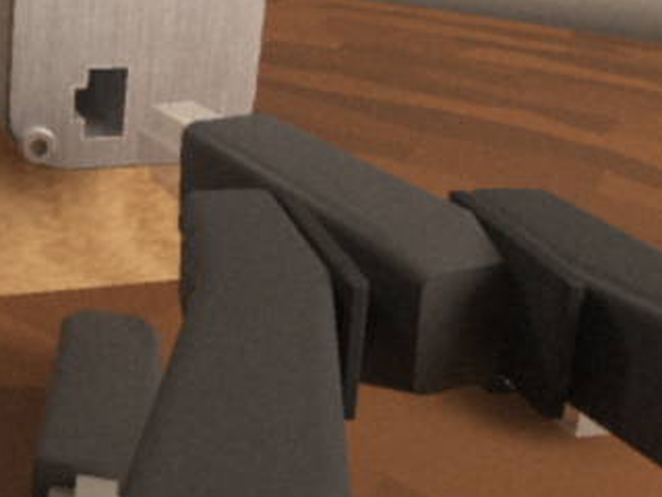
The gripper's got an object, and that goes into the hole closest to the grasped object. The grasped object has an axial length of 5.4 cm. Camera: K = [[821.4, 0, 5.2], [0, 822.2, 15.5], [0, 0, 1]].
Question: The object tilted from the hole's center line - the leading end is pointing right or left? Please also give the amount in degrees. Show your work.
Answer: Leading end at [169, 139]
50 mm back along its center line: [427, 306]
If it were straight, that would be at [399, 328]
The difference has a component of 27.3 px right
At about 9.22 px/mm, that's 27.3 / 9.22 = 3.0 mm
Its rear end leans asin(3.0 / 50) = 3° that way, so its leading end points left
=> Left, 3°
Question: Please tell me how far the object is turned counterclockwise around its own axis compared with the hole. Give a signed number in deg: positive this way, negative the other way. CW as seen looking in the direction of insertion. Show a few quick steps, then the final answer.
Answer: Across its leading end, its midline runs from [168, 175] to [170, 102]
Matched to the hole, that would run from [167, 176] to [172, 102]
So it's rolled about 3° counterclockwise
=> +3
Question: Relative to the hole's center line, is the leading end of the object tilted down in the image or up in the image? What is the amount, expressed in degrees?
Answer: Down, 2°
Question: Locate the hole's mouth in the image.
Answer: [105, 102]
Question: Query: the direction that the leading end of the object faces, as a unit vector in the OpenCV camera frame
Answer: [-0.30, -0.17, 0.94]
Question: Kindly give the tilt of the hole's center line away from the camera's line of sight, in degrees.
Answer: 28°
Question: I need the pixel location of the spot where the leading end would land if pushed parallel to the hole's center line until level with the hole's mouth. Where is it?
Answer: [127, 105]
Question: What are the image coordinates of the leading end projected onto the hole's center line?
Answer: [145, 136]
